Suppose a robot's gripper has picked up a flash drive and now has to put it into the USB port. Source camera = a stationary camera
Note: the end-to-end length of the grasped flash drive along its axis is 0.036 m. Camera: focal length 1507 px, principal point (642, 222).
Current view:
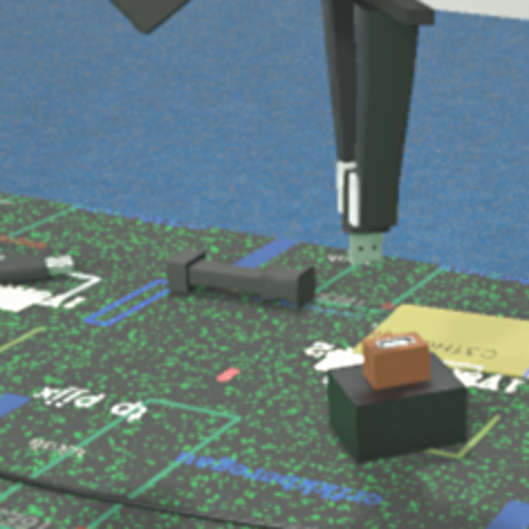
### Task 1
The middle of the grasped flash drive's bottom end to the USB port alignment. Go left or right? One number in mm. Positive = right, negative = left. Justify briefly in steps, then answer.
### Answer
Tip at (365, 260), USB port at (395, 341)
Gap along the axis ≈ 31.0 mm
Pushed straight in, it lands at (367, 334)
Its miss has a component of 28.8 px left
Scale that way ≈ 2.6 px/mm
Offset = 28.8 / 2.6 = 11.1 mm
Answer: 11.1

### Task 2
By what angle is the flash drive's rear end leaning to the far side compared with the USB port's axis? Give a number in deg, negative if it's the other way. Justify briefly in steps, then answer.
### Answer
If it were straight, the flash drive would be seen about 69° from end-on
It's seen about 72° from end-on
Its rear end leans 72 - 69 = 3° to the far side, so its tip points to the near side
Answer: 3

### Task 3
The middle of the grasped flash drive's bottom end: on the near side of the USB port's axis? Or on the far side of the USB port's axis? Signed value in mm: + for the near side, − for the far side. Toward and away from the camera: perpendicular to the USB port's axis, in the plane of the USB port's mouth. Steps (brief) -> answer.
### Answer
Tip at (365, 260), USB port at (395, 341)
Gap along the axis ≈ 31.0 mm
Pushed straight in, it lands at (367, 334)
Its miss has a component of 8.0 px to the far side
Scale that way ≈ 1.03 px/mm
Offset = 8.0 / 1.03 = 7.8 mm
Answer: -7.8
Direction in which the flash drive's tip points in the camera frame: [-0.08, 0.96, 0.27]
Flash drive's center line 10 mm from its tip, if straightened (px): (365, 236)
